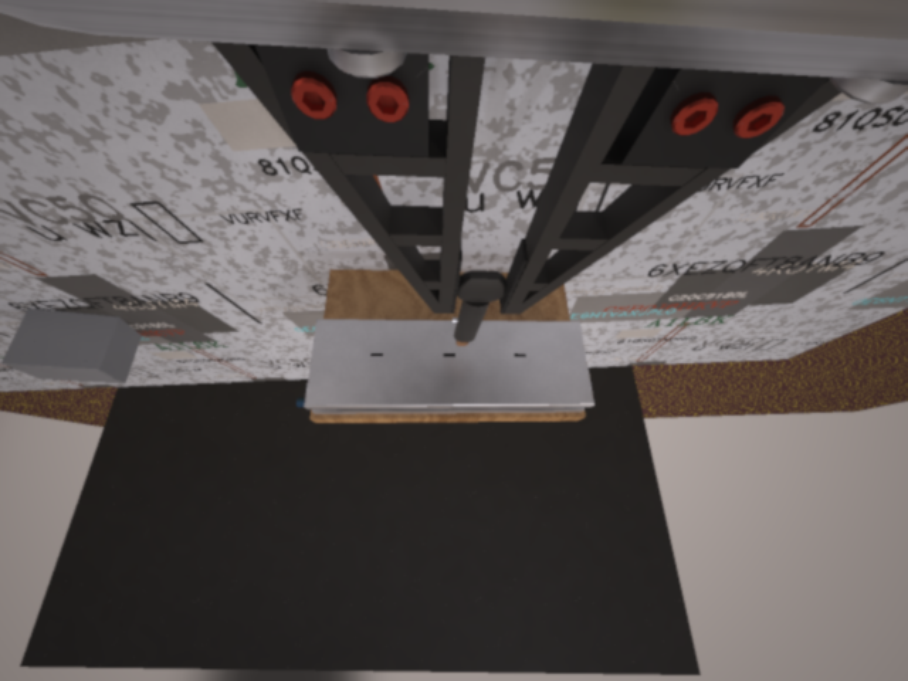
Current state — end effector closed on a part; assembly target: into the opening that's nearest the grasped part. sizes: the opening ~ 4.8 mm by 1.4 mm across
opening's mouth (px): [449, 355]
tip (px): [461, 345]
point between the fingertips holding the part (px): [477, 304]
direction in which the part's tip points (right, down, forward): [-0.09, 0.35, 0.93]
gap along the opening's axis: 10 mm
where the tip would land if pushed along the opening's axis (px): [459, 354]
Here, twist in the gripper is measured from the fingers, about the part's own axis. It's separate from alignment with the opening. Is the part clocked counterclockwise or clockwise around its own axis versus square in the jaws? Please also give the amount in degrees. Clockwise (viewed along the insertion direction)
Unclear from this view: somewhere between 19° clockwise and 14° counterclockwise. A closer look or another angle would help.
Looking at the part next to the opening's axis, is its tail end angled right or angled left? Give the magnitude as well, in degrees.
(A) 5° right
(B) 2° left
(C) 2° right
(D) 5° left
C
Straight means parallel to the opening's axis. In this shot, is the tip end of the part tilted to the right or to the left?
It's tilted to the left.
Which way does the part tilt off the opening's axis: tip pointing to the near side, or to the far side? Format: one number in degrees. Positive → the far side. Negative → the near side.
1
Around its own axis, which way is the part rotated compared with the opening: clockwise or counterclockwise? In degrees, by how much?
Hard to tell from this view: probably between 21° clockwise and 11° counterclockwise. A closer look or another angle would help.
